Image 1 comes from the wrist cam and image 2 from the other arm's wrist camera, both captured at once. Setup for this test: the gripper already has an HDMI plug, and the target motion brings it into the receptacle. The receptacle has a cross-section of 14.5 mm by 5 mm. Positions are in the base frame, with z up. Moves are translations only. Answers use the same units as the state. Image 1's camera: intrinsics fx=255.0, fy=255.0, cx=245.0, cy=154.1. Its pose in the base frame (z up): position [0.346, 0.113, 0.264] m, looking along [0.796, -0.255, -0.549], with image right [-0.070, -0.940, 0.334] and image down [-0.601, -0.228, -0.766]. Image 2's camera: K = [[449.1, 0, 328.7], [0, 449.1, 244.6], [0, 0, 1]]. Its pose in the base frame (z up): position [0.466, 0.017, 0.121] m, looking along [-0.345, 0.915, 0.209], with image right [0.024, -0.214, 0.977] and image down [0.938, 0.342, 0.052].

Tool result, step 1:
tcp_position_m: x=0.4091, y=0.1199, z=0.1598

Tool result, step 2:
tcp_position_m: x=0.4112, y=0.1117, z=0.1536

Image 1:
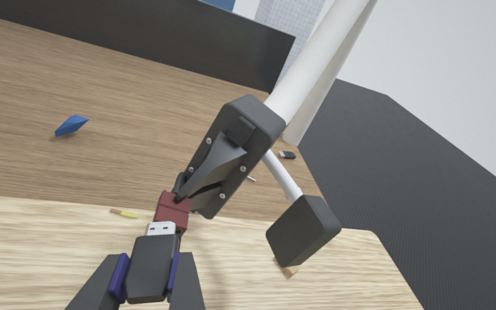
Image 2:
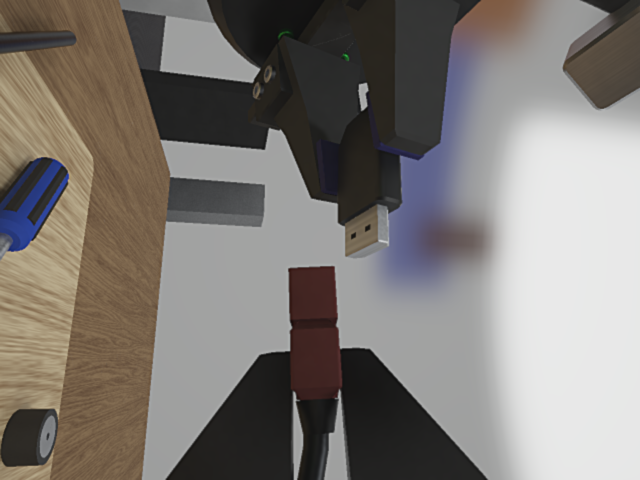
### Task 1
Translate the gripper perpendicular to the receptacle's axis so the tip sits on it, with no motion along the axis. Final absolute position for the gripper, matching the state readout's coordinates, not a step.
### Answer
x=0.4117, y=0.1068, z=0.1389
